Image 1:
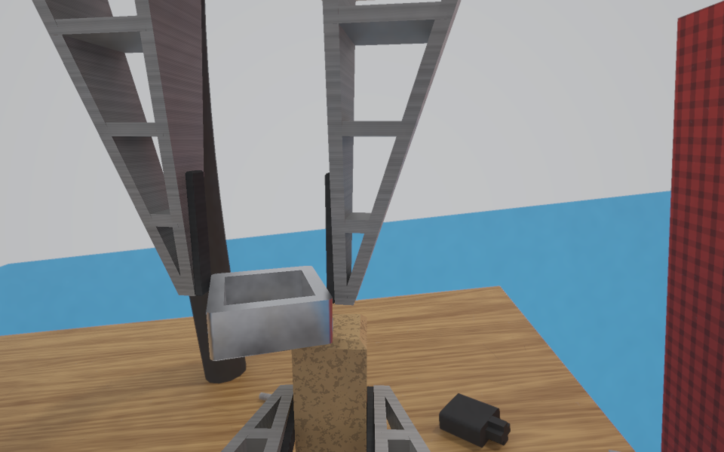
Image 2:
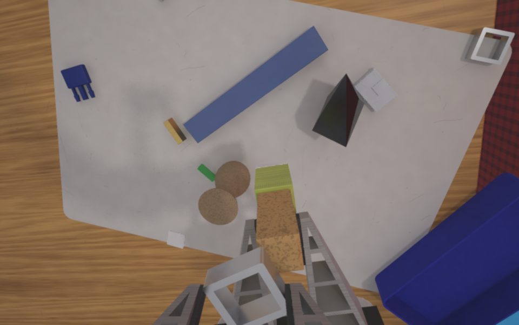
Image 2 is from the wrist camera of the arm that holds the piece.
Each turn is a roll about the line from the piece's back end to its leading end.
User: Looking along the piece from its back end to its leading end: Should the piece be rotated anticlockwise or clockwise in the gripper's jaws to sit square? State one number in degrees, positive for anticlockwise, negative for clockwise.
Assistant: -26
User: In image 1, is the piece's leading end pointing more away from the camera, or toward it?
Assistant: Away
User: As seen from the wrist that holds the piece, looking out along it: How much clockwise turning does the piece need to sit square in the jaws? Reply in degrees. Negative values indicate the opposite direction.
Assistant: 26
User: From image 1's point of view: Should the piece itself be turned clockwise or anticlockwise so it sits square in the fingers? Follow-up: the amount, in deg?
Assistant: Clockwise, 26°
